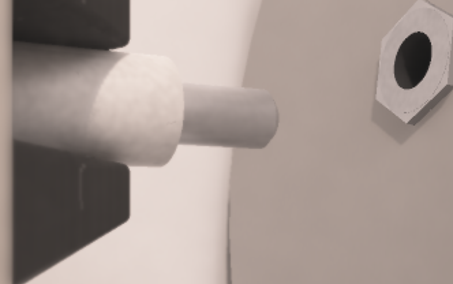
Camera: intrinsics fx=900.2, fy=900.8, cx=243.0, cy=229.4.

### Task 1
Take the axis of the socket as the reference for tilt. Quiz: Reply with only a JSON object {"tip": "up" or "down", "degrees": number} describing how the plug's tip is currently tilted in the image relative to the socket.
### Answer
{"tip": "up", "degrees": 7}
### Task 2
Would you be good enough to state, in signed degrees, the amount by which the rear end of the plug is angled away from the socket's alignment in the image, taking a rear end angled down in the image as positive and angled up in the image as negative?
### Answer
+7°
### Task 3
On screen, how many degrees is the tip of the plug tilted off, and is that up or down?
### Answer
7°, up
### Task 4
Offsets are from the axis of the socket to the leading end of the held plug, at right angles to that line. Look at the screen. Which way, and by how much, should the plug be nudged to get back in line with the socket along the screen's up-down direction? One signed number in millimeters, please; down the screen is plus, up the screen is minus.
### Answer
-8.8 mm
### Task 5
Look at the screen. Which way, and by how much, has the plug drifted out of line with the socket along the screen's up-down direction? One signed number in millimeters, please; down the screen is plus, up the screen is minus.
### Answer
+8.8 mm
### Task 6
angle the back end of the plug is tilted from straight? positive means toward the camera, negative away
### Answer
+2°
